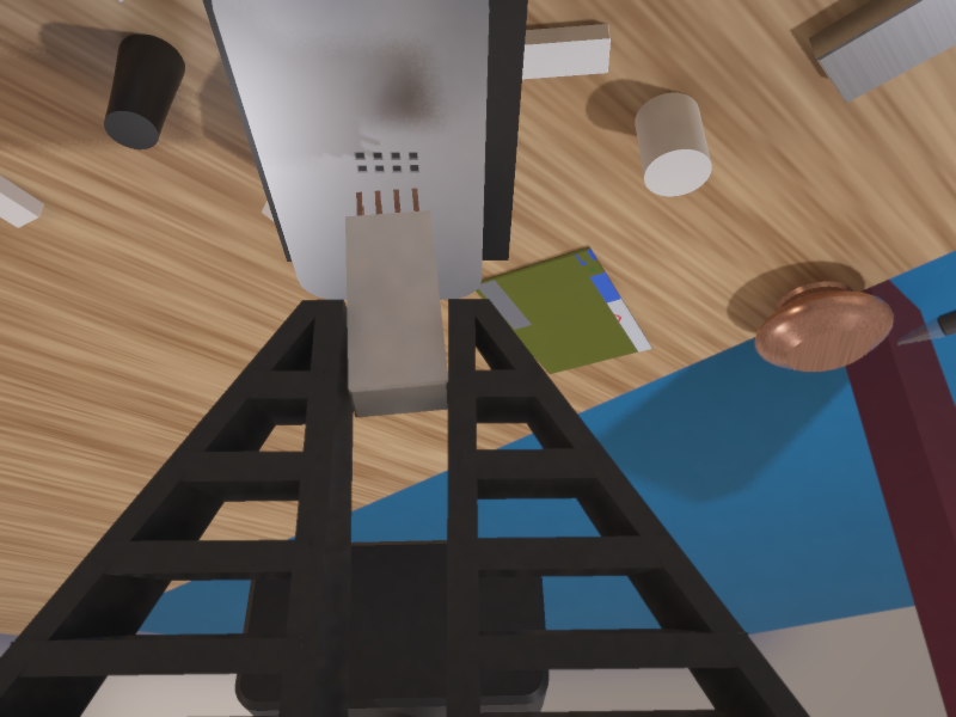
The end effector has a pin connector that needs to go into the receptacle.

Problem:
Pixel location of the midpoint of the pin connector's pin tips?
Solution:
(387, 199)
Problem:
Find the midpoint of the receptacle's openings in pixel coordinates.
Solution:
(387, 162)
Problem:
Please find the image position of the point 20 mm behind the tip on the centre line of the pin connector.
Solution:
(395, 310)
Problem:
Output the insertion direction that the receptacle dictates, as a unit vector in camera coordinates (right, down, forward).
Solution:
[-0.01, -0.86, 0.51]
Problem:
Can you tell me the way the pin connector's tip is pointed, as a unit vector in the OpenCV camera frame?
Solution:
[-0.11, -0.81, 0.58]
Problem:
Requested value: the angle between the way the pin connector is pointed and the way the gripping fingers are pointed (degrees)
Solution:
18
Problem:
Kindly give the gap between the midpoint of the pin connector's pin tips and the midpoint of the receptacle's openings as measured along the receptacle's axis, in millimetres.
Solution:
7
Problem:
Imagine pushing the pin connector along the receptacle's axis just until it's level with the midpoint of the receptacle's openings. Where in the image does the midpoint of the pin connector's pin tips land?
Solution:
(390, 159)
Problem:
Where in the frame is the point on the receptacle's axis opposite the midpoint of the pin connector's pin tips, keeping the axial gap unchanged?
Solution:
(384, 201)
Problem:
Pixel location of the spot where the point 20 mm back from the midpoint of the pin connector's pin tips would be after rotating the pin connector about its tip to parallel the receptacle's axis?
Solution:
(380, 319)
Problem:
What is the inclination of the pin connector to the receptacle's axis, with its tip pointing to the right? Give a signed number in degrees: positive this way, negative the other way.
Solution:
-5
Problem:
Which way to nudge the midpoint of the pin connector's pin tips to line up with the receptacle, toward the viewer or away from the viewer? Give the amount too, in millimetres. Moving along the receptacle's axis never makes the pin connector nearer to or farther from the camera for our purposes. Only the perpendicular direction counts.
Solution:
1 mm away
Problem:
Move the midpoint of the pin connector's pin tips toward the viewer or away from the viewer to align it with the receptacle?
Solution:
Away
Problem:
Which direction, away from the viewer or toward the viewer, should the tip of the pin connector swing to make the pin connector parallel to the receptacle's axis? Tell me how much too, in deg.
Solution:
6° toward
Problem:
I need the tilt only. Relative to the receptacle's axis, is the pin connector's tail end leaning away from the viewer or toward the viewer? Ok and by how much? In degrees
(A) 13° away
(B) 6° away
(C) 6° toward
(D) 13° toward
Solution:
C
